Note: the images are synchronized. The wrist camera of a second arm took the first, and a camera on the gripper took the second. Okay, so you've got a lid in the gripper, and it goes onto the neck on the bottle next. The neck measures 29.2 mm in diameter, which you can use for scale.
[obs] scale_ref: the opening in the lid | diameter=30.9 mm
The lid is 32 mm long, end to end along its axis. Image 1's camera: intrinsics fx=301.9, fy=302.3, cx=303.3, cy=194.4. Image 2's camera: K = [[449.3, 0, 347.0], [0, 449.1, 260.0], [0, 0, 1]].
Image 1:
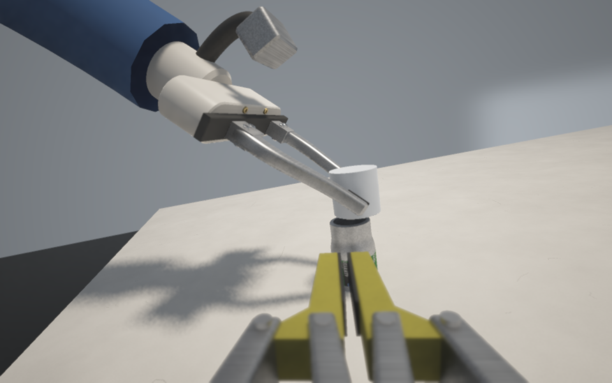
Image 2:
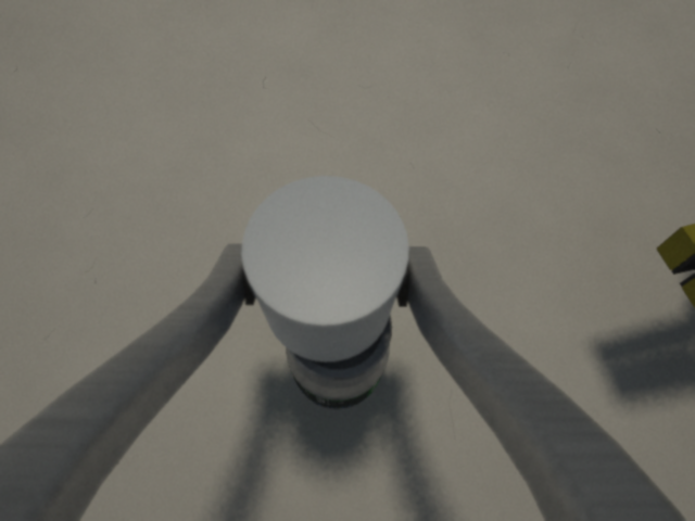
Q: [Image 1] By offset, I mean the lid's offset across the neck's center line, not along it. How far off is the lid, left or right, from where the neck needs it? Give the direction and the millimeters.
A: 6 mm right
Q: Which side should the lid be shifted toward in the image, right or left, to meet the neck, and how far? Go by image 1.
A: Left, 6 mm
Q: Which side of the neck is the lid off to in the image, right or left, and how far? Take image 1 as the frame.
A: Right, 6 mm
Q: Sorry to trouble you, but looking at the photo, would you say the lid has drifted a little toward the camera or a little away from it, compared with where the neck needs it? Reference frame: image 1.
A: away
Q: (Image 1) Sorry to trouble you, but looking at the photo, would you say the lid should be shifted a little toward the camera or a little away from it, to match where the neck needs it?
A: toward
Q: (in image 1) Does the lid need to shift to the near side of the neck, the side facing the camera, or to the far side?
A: near
